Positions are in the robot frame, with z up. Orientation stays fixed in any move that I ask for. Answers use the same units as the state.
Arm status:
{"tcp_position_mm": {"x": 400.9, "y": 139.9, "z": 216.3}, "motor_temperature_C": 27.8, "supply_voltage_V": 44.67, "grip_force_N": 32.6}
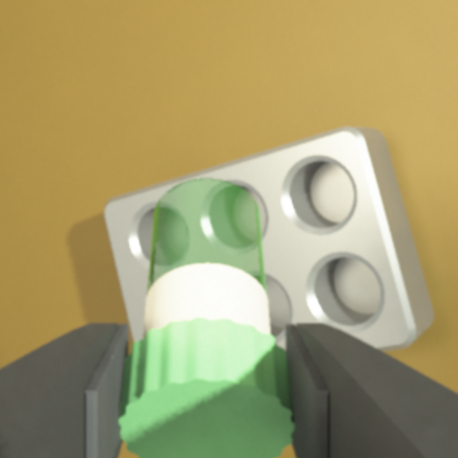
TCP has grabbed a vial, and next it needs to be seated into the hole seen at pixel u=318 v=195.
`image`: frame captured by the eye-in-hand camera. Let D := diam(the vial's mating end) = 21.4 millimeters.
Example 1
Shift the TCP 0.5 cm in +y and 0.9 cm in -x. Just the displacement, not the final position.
{"x": -9.0, "y": 5.0, "z": 0.0}
